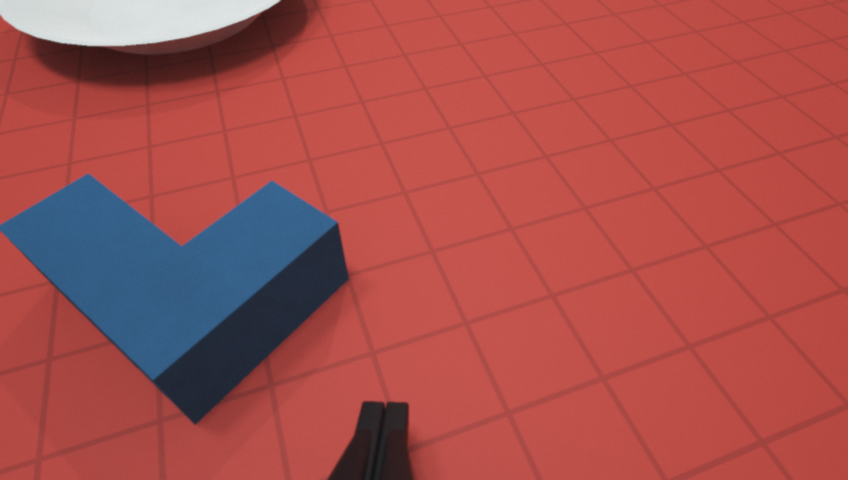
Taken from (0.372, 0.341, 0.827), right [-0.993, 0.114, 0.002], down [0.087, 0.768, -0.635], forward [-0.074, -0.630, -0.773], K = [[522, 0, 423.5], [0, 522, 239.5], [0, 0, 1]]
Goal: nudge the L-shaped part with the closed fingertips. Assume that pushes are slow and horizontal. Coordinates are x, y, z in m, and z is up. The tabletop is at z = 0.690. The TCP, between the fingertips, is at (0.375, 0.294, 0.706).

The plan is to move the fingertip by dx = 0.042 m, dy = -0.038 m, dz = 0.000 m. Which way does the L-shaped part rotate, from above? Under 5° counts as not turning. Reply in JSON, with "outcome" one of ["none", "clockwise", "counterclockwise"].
{"outcome": "none"}

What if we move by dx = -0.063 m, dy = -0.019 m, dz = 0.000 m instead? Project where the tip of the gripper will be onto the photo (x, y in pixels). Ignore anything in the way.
(616, 322)
